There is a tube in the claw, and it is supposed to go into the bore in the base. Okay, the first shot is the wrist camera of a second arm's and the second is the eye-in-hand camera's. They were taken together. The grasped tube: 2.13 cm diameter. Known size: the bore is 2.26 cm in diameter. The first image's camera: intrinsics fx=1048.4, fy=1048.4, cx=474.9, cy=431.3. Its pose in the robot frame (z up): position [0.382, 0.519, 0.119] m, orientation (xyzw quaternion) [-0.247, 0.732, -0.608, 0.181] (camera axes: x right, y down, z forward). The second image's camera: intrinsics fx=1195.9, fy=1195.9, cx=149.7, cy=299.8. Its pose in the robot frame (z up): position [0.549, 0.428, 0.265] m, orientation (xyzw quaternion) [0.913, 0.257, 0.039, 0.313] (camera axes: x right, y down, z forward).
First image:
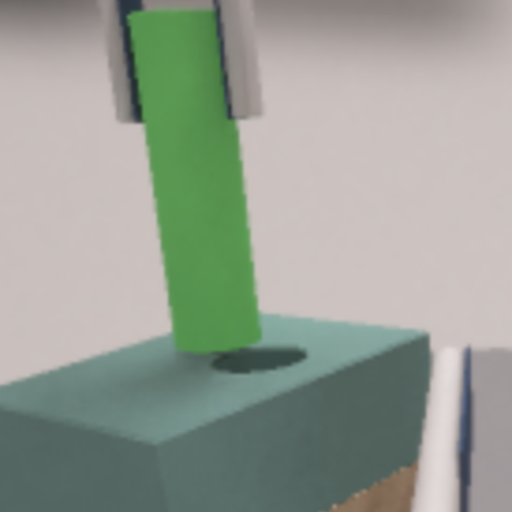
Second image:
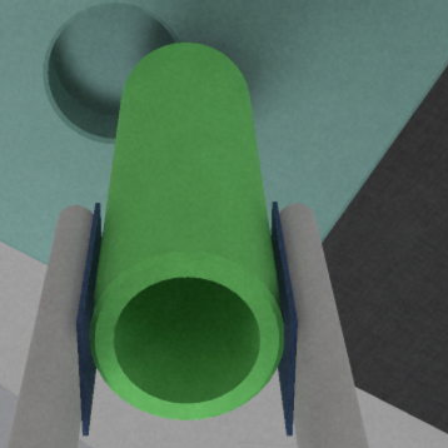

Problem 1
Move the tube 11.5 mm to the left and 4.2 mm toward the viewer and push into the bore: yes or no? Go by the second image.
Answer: Yes. It's already straight, so go ahead.
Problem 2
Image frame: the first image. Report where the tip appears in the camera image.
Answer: [218, 341]
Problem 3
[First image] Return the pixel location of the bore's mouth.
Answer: [261, 358]
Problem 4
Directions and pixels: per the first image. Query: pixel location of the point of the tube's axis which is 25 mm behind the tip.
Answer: [205, 241]
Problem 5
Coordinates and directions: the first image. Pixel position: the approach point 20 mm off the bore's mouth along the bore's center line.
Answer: [249, 278]
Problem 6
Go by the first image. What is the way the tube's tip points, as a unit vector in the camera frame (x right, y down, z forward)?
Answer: [0.04, 0.95, 0.32]
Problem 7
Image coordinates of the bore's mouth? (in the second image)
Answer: [115, 75]
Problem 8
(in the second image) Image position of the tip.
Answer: [185, 105]
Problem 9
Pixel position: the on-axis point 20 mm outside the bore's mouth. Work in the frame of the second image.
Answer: [112, 113]
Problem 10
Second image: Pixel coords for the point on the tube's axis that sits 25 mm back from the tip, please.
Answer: [185, 163]
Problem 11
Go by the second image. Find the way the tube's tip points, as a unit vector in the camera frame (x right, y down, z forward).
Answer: [0.02, -0.48, 0.88]
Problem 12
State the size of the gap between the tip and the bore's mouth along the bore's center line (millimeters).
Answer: 3.8
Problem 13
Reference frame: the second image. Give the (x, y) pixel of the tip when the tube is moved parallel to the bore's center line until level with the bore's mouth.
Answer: [184, 98]
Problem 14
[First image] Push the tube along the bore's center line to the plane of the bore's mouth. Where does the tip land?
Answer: [221, 356]
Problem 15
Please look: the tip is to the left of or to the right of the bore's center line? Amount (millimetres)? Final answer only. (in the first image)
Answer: 9.5 mm left
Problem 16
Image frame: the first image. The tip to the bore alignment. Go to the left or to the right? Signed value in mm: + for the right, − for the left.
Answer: 9.5
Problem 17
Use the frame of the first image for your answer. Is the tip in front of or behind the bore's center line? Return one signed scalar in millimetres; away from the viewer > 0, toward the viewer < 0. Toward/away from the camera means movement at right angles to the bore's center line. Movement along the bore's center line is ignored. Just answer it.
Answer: 7.6
